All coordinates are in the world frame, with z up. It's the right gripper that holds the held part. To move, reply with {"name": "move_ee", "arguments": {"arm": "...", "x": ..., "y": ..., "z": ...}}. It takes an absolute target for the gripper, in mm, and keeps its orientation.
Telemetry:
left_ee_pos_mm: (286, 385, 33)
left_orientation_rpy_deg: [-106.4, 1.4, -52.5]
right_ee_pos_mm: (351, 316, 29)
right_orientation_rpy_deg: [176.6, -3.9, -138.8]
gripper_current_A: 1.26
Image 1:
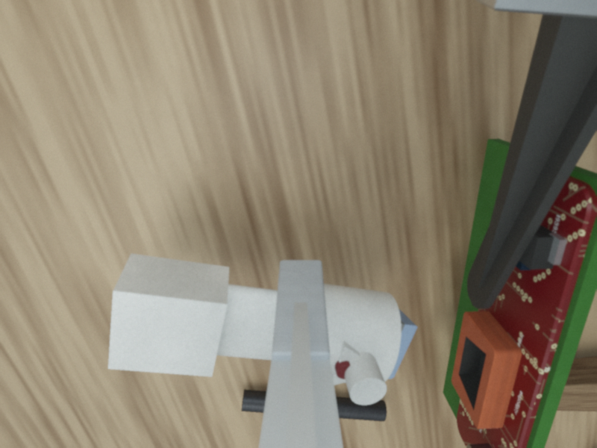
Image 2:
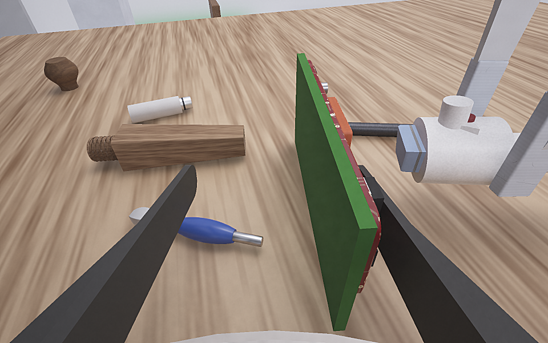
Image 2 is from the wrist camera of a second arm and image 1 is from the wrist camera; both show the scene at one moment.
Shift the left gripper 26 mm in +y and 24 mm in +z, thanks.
{"name": "move_ee", "arguments": {"arm": "left", "x": 286, "y": 411, "z": 57}}
